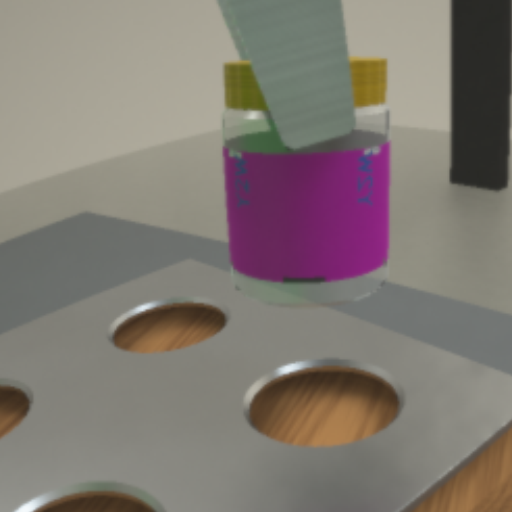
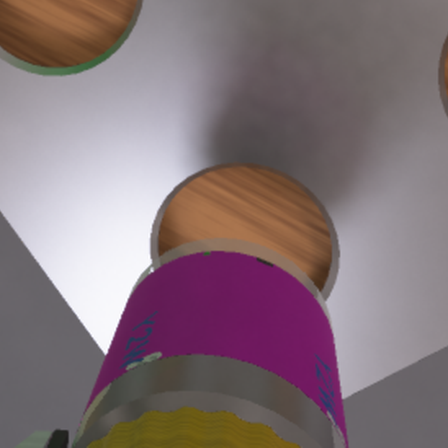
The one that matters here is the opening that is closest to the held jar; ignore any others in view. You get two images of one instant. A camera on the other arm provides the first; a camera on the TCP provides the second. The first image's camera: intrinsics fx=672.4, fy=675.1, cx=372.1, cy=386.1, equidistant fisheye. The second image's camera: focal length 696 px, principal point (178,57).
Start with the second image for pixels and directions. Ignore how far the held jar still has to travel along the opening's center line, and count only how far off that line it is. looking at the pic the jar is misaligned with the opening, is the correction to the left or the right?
to the right
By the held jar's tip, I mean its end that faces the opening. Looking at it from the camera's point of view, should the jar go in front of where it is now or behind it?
behind
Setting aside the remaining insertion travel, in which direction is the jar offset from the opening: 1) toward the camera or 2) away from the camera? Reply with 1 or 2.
1
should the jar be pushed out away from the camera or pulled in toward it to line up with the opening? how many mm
pushed out away from the camera, 1.7 mm
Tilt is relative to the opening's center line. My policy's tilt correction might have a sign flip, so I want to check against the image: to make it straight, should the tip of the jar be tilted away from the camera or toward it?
The tip should be tilted away from the camera.
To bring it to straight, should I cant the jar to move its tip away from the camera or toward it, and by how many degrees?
Tip away from the camera, 2°
